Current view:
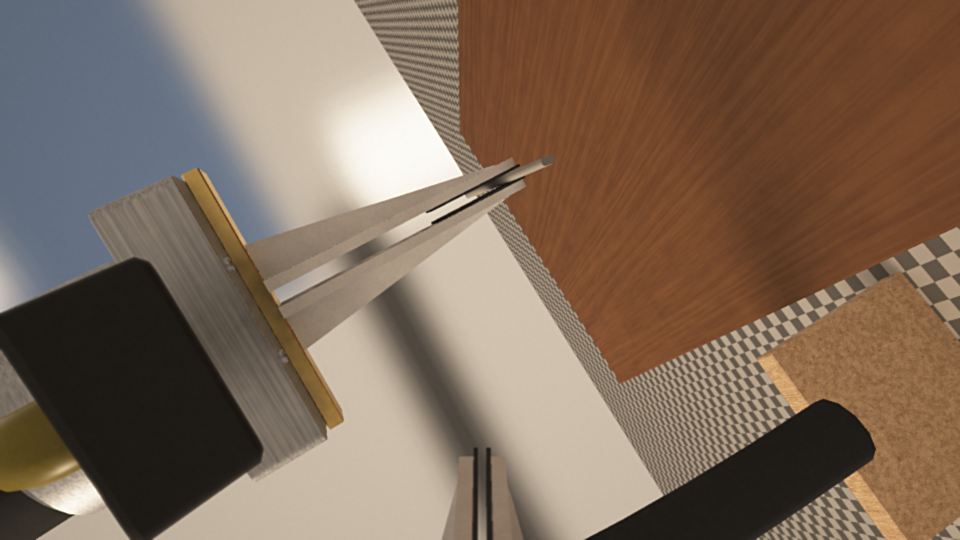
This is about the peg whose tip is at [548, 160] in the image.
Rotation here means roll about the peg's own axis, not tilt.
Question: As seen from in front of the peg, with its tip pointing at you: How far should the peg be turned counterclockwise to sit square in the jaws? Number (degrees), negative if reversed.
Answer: 7
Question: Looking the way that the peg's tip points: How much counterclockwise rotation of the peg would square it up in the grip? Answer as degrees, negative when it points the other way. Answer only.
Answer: -7
